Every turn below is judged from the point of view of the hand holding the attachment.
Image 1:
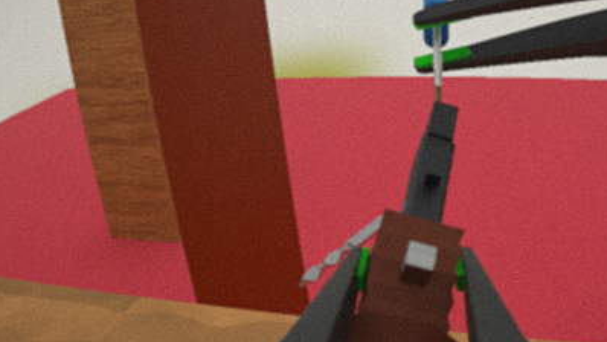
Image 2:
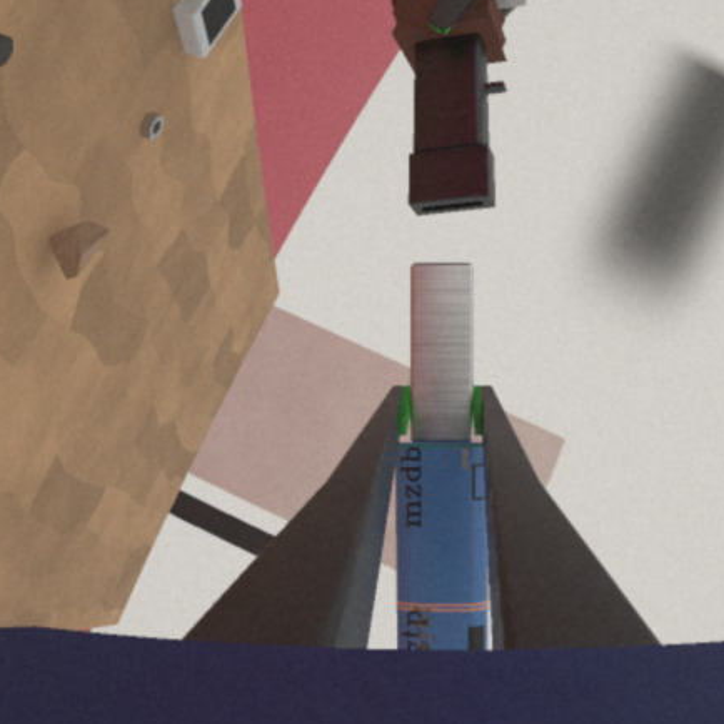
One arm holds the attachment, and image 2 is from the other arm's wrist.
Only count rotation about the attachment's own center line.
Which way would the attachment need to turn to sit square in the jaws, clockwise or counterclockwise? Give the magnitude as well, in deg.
counterclockwise, 14°

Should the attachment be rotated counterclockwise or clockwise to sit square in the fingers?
counterclockwise

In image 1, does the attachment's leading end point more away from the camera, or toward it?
away
